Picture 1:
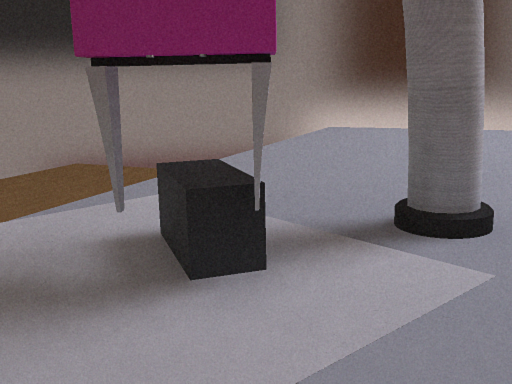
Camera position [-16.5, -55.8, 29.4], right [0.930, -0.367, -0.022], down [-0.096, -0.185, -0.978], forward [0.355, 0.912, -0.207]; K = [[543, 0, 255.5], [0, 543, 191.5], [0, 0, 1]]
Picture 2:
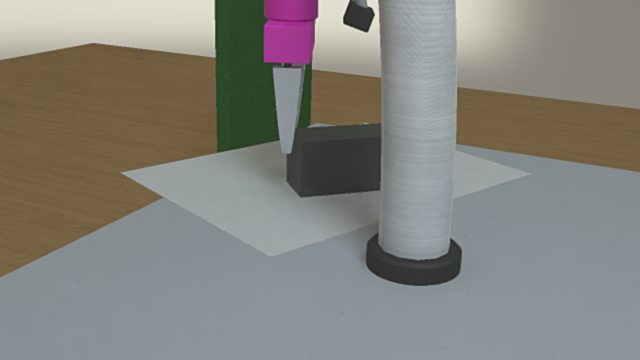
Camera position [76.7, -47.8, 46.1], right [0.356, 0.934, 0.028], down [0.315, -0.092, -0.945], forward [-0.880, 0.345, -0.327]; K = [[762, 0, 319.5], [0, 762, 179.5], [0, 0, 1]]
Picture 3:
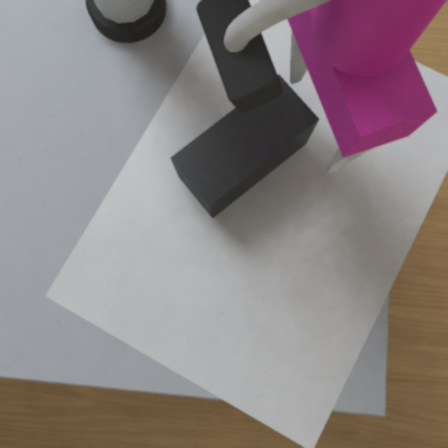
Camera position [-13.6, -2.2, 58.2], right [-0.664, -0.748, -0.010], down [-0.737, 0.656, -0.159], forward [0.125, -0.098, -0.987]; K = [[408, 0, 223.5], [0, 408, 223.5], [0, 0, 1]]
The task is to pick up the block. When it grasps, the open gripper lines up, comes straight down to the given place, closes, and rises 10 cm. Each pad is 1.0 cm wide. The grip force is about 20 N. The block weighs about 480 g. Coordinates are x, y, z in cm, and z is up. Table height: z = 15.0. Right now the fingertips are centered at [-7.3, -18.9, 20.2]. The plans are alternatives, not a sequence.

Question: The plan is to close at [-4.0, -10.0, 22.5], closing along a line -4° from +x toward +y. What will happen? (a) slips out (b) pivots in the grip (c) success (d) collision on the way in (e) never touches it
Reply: e

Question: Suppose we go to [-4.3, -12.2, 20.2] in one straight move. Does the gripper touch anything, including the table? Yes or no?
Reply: Yes

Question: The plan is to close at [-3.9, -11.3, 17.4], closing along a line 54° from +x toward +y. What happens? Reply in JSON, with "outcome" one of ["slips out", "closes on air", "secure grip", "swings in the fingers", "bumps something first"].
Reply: {"outcome": "bumps something first"}

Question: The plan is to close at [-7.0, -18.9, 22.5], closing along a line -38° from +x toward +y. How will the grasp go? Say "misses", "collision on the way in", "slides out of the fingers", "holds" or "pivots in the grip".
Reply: misses

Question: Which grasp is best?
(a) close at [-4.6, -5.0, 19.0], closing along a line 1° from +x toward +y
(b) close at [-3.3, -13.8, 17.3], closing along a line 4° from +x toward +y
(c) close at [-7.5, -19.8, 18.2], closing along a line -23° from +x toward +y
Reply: (b)

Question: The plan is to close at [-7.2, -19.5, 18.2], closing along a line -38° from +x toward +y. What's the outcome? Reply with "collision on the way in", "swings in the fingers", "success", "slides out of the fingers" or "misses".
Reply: slides out of the fingers

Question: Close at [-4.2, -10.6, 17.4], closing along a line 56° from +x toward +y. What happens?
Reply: A finger hits the block on the way in.

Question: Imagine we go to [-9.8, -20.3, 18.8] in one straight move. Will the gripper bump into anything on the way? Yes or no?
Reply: No
